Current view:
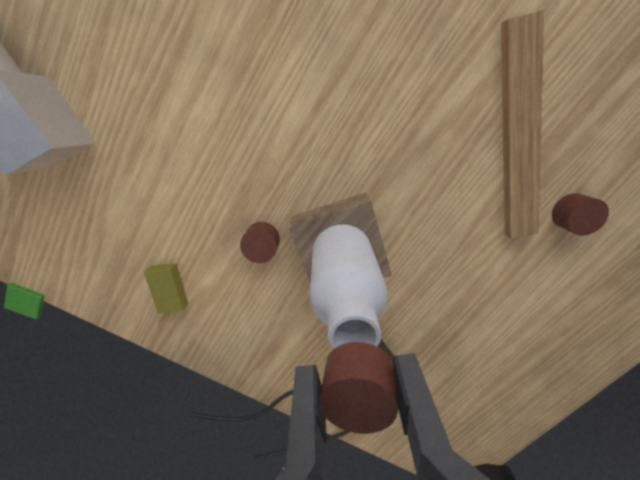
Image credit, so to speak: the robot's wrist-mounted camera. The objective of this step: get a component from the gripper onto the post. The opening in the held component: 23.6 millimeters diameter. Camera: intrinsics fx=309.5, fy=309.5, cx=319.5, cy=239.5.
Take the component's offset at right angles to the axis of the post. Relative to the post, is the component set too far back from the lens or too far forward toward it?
Too far back from the lens, 4 mm.
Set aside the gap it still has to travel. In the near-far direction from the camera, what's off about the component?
It's too far from the camera.
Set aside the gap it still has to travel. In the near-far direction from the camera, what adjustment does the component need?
Move it nearer the camera.
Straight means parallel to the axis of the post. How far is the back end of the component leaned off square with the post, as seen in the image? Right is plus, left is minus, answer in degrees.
-9°
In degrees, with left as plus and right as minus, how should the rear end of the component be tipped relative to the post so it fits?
-9°
